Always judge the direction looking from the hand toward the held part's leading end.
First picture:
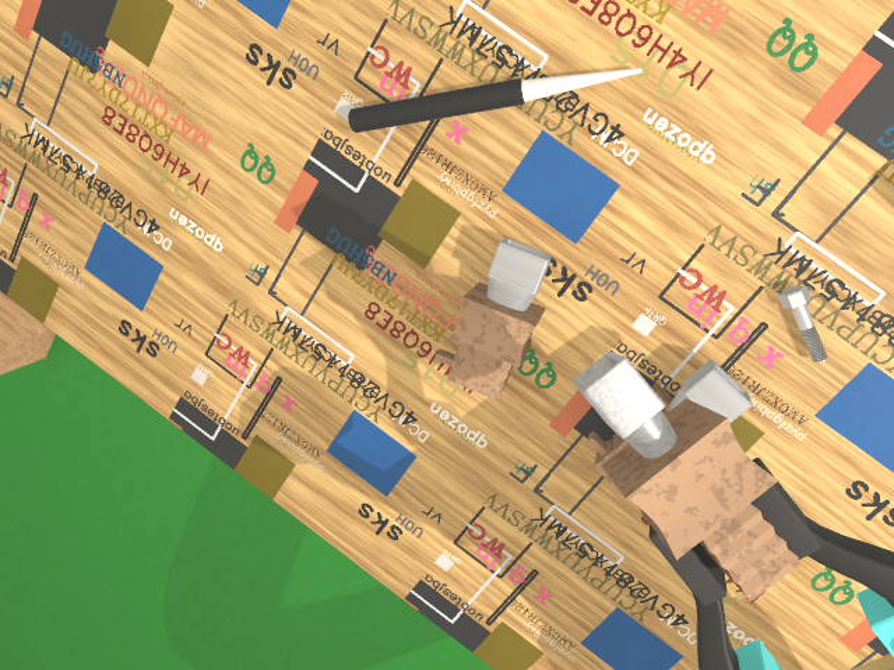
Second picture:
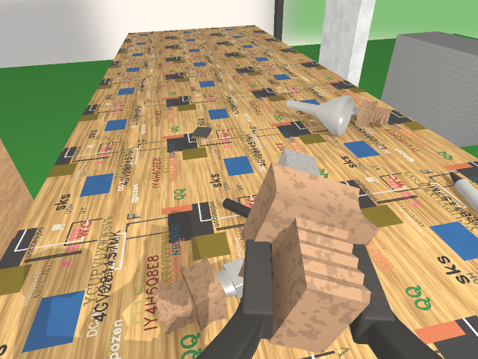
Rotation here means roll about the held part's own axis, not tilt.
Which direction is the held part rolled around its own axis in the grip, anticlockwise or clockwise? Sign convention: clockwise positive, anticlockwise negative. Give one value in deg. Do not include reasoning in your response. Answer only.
+18.2

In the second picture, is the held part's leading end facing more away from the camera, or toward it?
away

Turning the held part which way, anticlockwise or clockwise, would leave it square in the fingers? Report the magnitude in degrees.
anticlockwise, 18.2°
